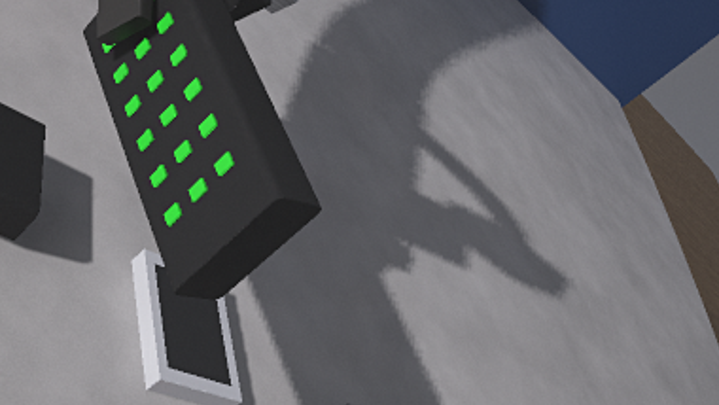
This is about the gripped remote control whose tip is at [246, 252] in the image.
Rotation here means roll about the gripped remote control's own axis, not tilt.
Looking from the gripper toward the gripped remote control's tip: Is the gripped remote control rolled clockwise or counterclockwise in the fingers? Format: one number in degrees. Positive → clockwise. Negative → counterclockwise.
8
